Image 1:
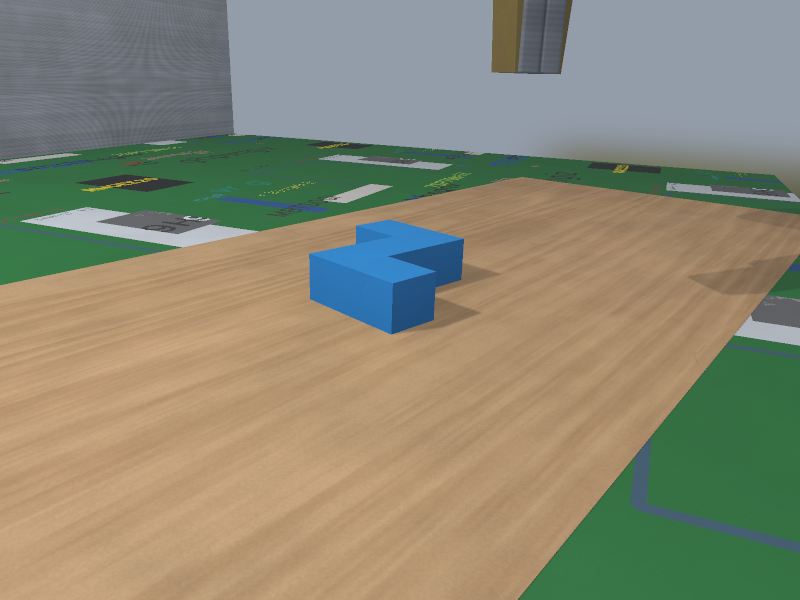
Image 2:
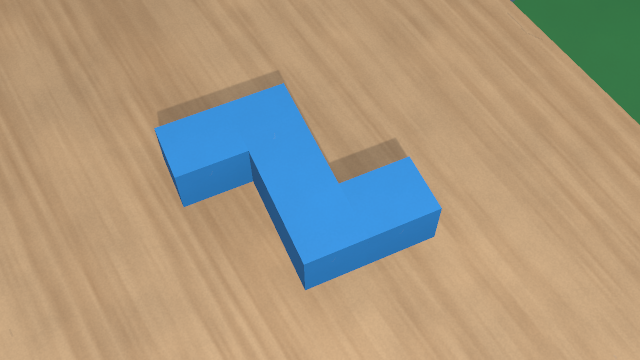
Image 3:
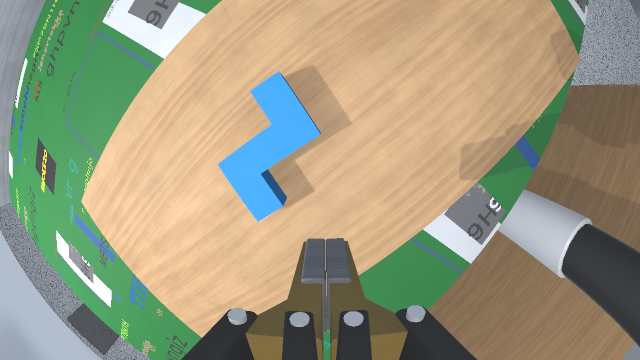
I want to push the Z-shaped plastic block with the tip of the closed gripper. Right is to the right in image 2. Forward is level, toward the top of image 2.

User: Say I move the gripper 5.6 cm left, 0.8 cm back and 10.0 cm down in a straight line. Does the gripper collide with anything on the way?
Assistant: Yes.
